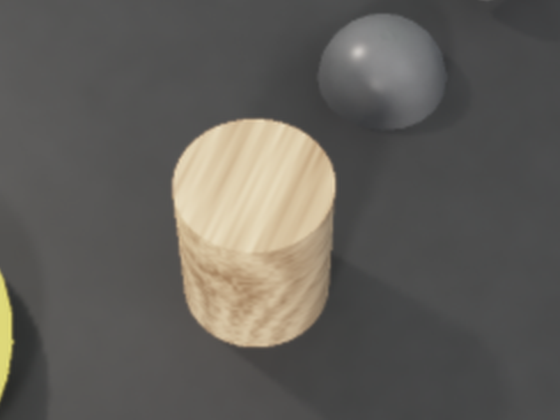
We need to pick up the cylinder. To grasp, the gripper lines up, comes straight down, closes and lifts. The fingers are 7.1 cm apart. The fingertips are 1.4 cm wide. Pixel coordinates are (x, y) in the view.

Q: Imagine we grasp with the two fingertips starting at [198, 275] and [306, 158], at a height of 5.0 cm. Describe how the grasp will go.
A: It's held firmly, and lifts cleanly.
